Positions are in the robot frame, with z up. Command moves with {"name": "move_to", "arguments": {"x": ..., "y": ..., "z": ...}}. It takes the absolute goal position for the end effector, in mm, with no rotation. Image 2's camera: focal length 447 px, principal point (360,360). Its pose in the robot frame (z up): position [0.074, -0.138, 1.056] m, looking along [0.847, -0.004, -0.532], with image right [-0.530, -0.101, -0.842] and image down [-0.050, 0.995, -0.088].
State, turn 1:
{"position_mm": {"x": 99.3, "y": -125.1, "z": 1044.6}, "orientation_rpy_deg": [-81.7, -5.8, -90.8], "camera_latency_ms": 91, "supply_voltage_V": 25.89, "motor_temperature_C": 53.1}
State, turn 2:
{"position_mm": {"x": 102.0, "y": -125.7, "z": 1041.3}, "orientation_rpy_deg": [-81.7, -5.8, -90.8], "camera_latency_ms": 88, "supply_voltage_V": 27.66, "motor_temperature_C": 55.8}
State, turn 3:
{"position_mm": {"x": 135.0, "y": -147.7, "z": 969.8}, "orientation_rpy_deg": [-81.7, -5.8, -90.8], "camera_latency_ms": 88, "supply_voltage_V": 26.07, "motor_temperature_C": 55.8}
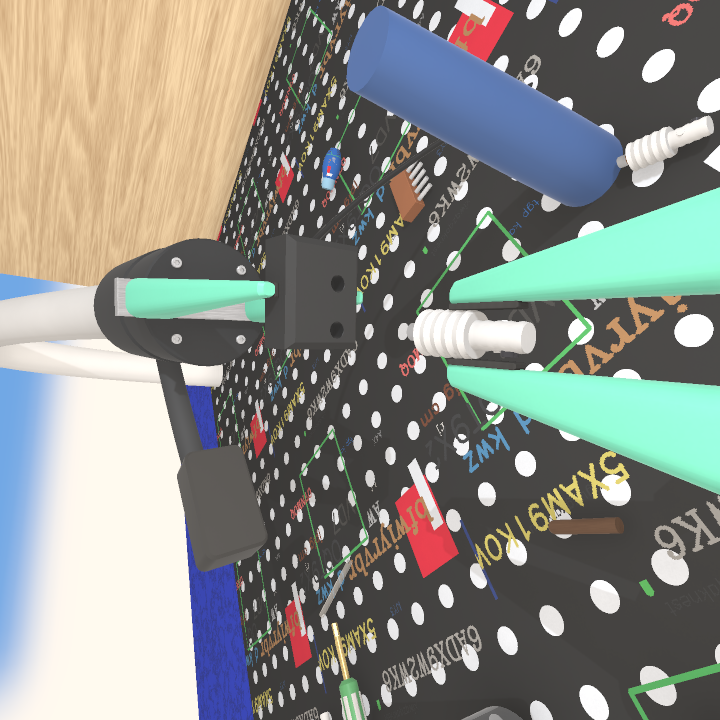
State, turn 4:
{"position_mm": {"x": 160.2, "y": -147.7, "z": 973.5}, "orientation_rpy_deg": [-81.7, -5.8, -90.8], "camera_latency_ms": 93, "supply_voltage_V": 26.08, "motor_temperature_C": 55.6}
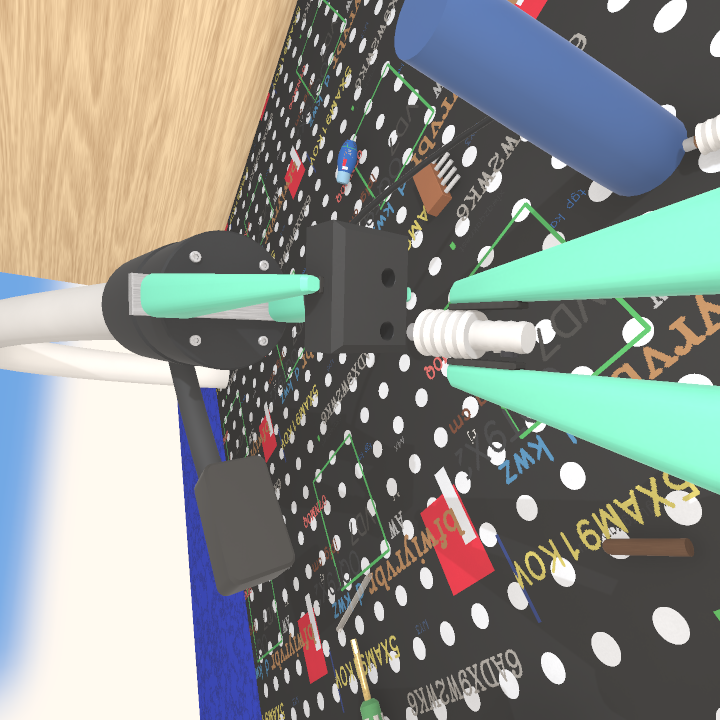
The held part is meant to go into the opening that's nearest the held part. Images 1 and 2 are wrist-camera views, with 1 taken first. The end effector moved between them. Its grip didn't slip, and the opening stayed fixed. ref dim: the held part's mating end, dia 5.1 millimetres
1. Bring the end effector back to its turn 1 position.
{"name": "move_to", "arguments": {"x": 99.3, "y": -125.1, "z": 1044.6}}
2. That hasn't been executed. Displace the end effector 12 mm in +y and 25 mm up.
{"name": "move_to", "arguments": {"x": 160.2, "y": -135.7, "z": 998.5}}
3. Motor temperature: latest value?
55.6 C
